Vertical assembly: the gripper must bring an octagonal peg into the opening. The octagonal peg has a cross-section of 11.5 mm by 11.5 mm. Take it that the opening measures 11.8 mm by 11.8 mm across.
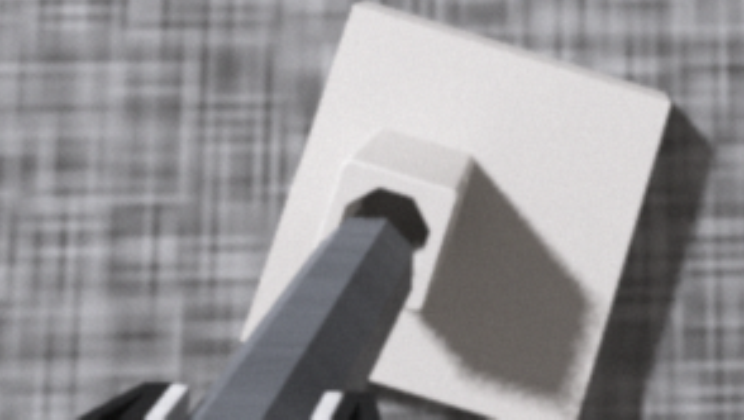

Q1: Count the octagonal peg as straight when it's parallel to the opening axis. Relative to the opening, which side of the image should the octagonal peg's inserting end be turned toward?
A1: Left

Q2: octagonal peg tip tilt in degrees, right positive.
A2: 4

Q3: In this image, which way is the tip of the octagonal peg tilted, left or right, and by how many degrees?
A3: Right, 4 degrees

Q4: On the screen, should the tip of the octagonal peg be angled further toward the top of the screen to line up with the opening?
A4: No

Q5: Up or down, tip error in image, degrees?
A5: Up 6°
